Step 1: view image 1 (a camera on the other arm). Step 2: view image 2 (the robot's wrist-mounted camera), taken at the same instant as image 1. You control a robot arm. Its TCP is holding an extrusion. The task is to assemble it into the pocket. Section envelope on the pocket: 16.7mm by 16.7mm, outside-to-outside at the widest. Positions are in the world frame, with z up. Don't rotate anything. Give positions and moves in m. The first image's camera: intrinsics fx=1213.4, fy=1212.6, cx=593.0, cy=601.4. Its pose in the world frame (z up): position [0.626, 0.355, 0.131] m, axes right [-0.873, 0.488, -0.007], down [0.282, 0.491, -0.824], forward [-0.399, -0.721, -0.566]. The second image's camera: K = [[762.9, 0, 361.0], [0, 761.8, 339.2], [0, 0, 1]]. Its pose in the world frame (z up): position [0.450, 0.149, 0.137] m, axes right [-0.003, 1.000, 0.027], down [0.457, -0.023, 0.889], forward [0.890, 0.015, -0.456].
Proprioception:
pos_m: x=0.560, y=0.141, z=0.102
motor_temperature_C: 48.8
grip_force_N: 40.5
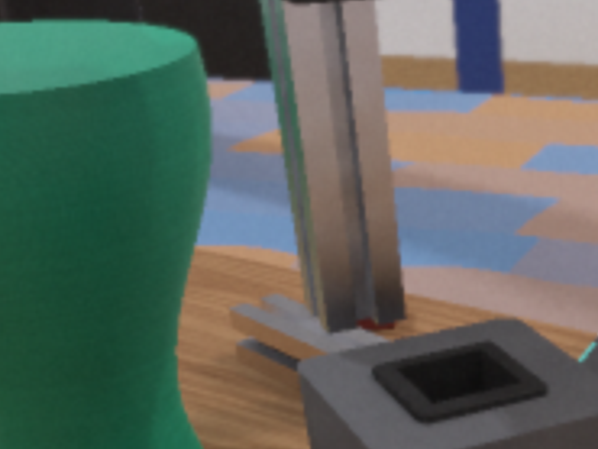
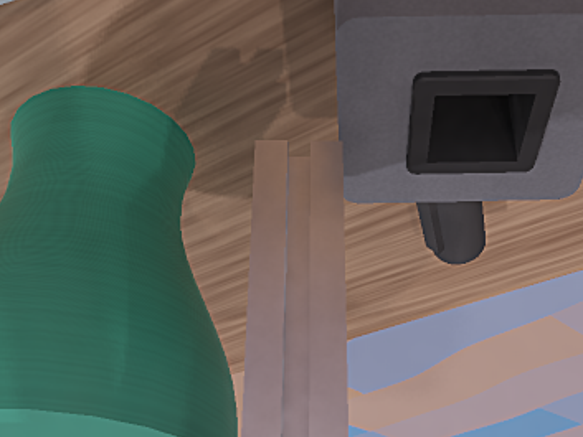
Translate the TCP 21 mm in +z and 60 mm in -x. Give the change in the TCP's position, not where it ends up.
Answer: x=-0.060, y=0.000, z=0.021
